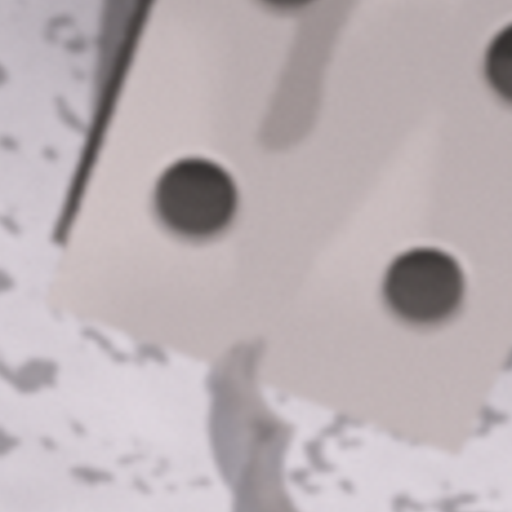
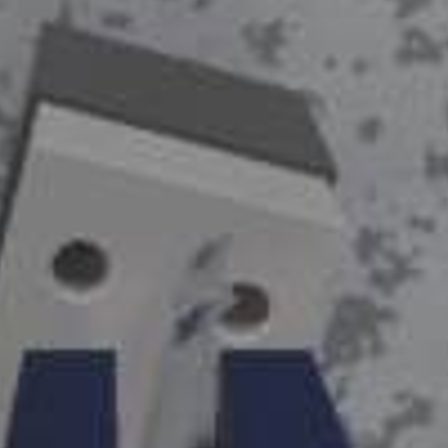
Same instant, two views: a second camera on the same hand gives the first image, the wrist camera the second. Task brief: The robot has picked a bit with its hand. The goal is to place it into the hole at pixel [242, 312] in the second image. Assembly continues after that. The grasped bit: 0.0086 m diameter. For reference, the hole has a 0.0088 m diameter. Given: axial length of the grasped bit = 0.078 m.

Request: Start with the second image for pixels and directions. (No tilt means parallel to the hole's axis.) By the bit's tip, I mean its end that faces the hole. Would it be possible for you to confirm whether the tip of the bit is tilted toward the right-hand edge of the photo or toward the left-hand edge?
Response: It is tilted toward the right-hand edge.
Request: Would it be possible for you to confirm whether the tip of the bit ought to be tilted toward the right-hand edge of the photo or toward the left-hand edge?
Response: It ought to be tilted toward the left-hand edge.
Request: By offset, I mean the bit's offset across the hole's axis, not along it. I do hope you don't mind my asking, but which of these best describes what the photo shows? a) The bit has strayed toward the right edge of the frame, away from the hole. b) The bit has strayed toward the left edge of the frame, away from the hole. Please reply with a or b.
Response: b
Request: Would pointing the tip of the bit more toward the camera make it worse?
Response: No
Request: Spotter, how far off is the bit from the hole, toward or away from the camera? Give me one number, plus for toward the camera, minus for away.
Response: +15.0 mm
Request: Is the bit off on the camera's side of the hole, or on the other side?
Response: the camera's side
